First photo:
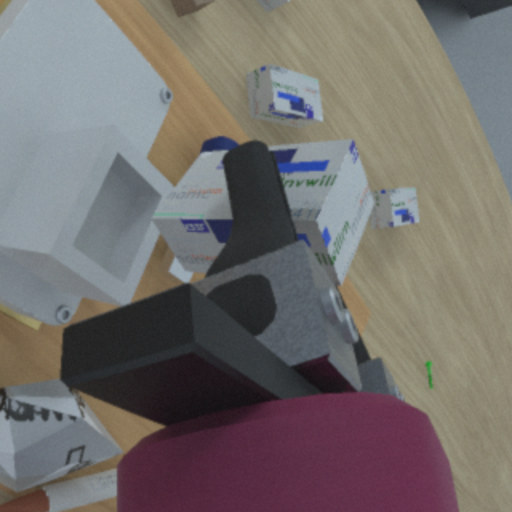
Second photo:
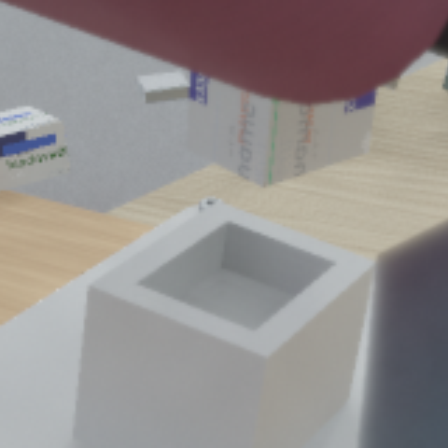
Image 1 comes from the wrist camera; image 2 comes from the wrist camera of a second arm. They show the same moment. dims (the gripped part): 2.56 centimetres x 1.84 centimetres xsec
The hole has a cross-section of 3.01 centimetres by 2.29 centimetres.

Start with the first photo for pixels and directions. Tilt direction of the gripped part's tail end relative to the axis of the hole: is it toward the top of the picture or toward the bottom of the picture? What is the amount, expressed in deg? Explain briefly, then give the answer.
Tip at (193,210)
30 mm back along its center line: (295,210)
If it were straight, that would be at (298,215)
The difference has a component of 4.3 px toward the top of the picture
At about 4.48 px/mm, that's 4.3 / 4.48 = 1.0 mm
Its tail end leans asin(1.0 / 30) = 2° that way, so its tip points toward the bottom of the picture
Answer: Up, 2°
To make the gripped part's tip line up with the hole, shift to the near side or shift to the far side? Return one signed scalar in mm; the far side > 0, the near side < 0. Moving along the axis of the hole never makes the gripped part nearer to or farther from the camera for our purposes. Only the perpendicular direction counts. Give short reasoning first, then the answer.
The first photo: tip at (193,210), hole at (120,218)
The second photo: tip at (279,151), hole at (240,272)
Let g be the gap along the axis, d the offset away from the first photo's camera, and s the offset downward in the first photo
s ≈ -3.2 mm
In the first photo it looks 18.6 mm out along the axis: 0.7 g + 0.71 d + 0.01 s = 18.6
In the second photo it looks 3.3 mm across the axis (right is positive): 1.0 d + 0.06 s = 3.3
Solving: g = 23.1 mm, d = 3.5 mm
Answer: -3.5
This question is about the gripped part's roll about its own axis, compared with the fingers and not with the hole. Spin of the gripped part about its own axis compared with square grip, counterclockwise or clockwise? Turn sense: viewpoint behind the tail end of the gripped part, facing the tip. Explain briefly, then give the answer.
Across its tip, its midline runs from (177,183) to (208,236)
Square in the fingers, that would run from (173,191) to (212,228)
So it's rolled about 16° clockwise
Answer: Clockwise
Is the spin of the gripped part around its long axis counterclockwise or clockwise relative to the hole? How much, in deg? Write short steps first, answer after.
Across its tip, its midline runs from (177,183) to (208,236)
Matched to the hole, that would run from (173,191) to (212,228)
So it's rolled about 16° clockwise
Answer: Clockwise, 16°
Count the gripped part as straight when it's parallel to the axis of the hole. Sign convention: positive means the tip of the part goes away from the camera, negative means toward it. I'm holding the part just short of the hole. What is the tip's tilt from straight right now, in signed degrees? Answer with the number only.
3
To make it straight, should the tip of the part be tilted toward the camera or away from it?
The tip should be tilted 3° toward the camera.
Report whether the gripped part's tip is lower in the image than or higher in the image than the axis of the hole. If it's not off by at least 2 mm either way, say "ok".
Higher
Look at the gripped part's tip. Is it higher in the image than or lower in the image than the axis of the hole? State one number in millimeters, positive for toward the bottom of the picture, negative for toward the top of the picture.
-3.2
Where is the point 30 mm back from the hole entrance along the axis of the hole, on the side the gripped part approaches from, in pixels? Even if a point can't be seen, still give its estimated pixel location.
(206,224)
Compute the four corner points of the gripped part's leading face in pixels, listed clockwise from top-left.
(201,152), (229,204), (184,271), (150,218)
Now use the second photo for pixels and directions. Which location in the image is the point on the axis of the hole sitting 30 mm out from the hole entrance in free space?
(264,119)
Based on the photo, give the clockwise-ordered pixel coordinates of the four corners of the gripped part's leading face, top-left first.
(185,149), (293,118), (368,153), (263,188)
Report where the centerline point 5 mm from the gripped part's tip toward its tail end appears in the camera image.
(281,124)
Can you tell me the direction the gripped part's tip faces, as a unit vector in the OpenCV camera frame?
[-0.17, 0.89, 0.42]
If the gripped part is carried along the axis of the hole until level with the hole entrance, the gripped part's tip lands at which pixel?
(260,266)
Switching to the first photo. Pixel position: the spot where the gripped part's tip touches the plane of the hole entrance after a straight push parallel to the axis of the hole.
(130,208)
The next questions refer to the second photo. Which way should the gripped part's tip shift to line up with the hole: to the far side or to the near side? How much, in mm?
Near side, 3.4 mm
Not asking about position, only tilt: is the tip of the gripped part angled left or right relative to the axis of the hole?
Right
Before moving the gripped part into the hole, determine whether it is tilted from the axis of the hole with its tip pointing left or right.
Right
